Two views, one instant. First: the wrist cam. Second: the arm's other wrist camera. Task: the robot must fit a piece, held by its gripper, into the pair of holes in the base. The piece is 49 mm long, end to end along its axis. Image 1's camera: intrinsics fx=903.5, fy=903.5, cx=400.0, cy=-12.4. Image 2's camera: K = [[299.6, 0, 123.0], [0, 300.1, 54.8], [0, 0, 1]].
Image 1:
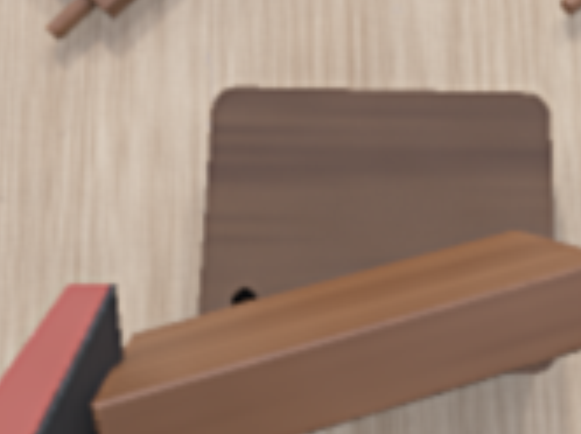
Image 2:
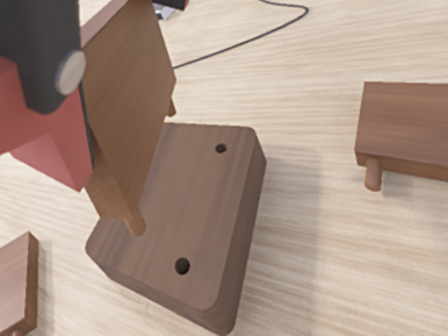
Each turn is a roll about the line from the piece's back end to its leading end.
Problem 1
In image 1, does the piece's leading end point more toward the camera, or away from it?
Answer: away
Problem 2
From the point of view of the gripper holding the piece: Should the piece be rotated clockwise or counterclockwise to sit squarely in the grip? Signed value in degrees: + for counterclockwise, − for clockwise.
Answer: -13
